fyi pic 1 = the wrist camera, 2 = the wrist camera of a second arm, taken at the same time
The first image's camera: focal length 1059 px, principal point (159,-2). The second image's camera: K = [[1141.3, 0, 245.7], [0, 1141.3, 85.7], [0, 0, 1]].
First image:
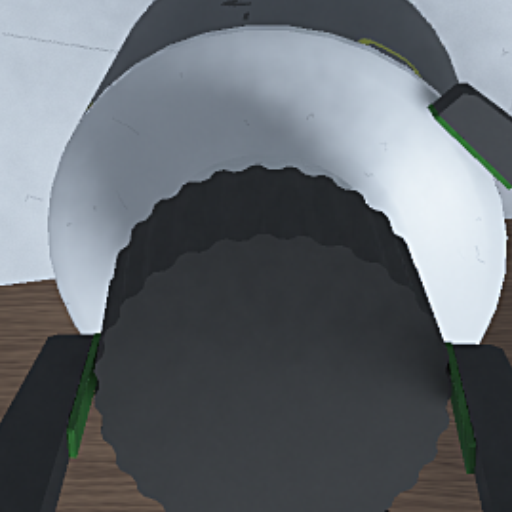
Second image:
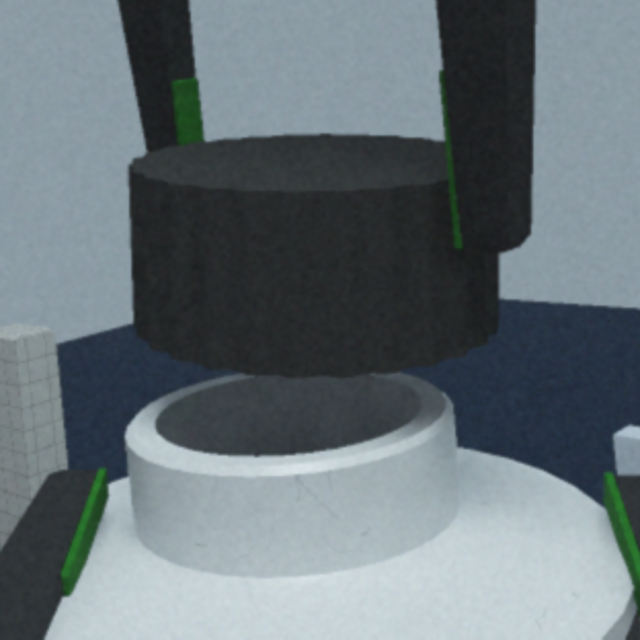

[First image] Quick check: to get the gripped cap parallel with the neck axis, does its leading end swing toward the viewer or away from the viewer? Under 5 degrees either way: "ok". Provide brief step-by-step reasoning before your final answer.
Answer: Leading end at (263,309)
20 mm back along its center line: (270,384)
If it were straight, that would be at (257,384)
The difference has a component of 1.5 px toward the viewer
At about 5.89 px/mm, that's 1.5 / 5.89 = 0.3 mm
Its tail end leans asin(0.3 / 20) = 1° that way, so its leading end points away from the viewer
Answer: ok
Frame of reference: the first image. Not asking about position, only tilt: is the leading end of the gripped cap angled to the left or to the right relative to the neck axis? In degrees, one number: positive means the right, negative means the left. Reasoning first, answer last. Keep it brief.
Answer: Leading end at (263,309)
20 mm back along its center line: (270,384)
If it were straight, that would be at (257,384)
The difference has a component of 13.5 px to the right
At about 6.92 px/mm, that's 13.5 / 6.92 = 2.0 mm
Its tail end leans asin(2.0 / 20) = 6° that way, so its leading end points to the left
Answer: -6
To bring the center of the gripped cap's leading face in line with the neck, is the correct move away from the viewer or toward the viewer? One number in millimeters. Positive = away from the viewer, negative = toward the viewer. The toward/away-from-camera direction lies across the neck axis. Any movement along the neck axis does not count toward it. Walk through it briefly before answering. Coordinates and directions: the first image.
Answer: The first image: leading end at (263,309), neck at (265,304)
The second image: leading end at (314,316), neck at (288,409)
Let g be the gap along the axis, d the offset away from the first image's camera, and s the offset to the right in the first image
s ≈ -0.1 mm
In the first image it looks 0.8 mm out along the axis: 0.53 g + 0.85 d = 0.8
In the second image it looks 12.4 mm out along the axis: 0.96 g - 0.17 d - 0.24 s = 12.4
Solving: g = 11.8 mm, d = -6.4 mm
Answer: 6.4
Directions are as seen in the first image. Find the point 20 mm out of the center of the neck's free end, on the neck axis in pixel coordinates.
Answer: (259,372)
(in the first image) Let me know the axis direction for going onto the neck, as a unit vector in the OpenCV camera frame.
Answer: [0.14, -0.27, 0.95]
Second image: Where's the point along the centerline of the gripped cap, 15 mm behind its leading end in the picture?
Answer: (313,212)
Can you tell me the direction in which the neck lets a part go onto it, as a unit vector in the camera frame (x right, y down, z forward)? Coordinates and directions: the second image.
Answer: [0.09, 1.00, 0.02]
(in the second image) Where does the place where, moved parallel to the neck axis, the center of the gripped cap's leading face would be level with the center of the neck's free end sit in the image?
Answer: (322,398)
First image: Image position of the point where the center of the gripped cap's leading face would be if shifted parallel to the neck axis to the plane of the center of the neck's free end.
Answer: (267,272)
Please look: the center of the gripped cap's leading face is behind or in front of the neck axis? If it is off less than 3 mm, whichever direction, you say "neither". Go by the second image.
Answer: Behind
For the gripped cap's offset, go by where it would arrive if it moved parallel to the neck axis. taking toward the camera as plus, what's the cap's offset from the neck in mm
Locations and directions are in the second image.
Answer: -3.9 mm
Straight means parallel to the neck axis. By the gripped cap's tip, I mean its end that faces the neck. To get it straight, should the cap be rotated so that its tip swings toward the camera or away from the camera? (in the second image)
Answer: Toward the camera
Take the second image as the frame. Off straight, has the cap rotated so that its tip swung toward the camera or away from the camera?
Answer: Away from the camera
